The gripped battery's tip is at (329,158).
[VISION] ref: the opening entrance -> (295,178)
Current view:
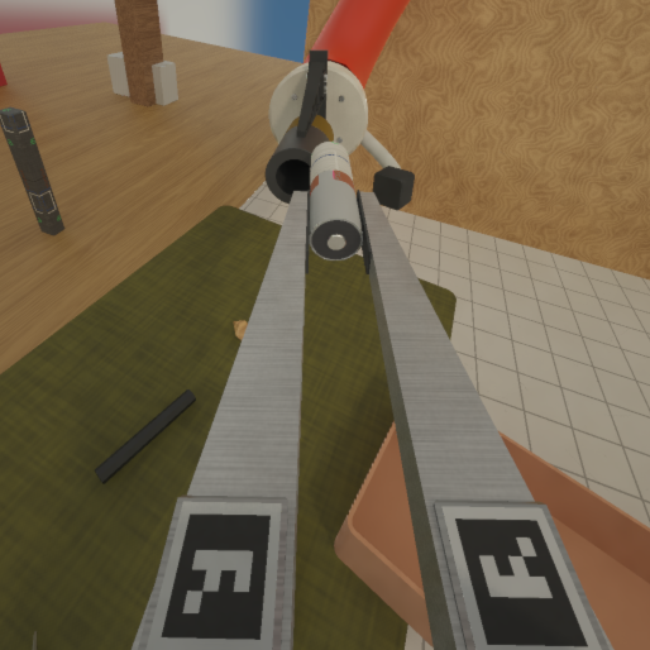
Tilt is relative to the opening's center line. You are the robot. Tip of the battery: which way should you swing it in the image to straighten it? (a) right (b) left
a
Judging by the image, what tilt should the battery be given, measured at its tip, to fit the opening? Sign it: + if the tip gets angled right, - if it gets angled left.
6°
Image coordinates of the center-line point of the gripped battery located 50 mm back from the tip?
(334,215)
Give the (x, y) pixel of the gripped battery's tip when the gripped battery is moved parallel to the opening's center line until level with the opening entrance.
(330,153)
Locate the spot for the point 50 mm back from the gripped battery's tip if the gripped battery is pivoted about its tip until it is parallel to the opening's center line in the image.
(321,206)
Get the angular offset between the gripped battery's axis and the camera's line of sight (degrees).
25 deg
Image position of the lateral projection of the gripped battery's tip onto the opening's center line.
(293,184)
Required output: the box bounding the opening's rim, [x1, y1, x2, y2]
[275, 159, 315, 195]
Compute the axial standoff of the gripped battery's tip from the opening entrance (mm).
7.9 mm
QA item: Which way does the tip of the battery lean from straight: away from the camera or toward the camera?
The tip leans 3° toward the camera.
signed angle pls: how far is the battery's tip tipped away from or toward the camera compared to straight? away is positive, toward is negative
-3°
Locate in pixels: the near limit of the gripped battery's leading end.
(335,141)
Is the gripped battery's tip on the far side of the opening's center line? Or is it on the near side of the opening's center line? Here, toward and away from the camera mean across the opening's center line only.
Near side
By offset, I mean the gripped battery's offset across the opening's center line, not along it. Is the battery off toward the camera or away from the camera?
toward the camera
